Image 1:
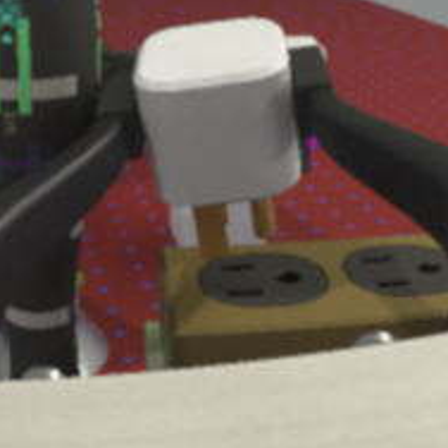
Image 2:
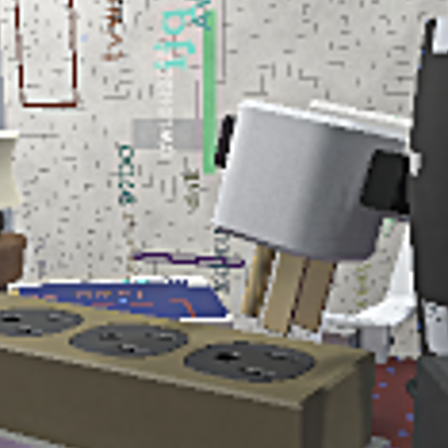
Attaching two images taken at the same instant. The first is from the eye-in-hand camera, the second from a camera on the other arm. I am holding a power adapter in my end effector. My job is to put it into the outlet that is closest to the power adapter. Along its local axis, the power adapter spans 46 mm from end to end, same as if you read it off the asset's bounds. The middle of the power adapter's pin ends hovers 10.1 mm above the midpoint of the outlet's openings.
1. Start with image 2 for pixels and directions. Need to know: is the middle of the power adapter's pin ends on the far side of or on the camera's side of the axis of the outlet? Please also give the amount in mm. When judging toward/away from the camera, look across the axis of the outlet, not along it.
3.4 mm to the camera's side
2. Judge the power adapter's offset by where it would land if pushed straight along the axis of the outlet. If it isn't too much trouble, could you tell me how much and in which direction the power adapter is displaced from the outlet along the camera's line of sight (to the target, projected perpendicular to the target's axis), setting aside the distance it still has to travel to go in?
3.4 mm toward the camera
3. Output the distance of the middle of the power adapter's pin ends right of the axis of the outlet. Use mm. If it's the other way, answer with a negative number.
4.7
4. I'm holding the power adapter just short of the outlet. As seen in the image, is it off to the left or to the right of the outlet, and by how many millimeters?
To the right, 4.7 mm
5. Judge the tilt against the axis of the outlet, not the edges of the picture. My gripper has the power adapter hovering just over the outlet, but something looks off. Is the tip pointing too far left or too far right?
Too far left.
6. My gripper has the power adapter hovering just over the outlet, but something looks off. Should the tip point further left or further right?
Further right.
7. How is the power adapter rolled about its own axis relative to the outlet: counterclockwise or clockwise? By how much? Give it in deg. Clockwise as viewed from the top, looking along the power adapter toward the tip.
7° clockwise
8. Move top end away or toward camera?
toward
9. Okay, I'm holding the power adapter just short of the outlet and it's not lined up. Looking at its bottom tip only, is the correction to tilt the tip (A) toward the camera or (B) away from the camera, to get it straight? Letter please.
B
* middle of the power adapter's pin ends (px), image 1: (238, 237)
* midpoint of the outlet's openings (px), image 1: (263, 278)
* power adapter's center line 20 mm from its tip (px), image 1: (226, 159)
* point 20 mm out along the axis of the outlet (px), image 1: (266, 196)
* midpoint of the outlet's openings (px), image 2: (249, 360)
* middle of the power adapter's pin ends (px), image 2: (271, 322)
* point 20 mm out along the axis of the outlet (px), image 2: (250, 275)
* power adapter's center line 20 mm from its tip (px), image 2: (294, 235)
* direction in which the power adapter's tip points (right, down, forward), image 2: [-0.20, 0.93, 0.29]
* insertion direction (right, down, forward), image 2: [0.03, 0.95, 0.32]
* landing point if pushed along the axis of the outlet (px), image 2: (270, 365)
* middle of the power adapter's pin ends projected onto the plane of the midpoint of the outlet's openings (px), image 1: (237, 277)
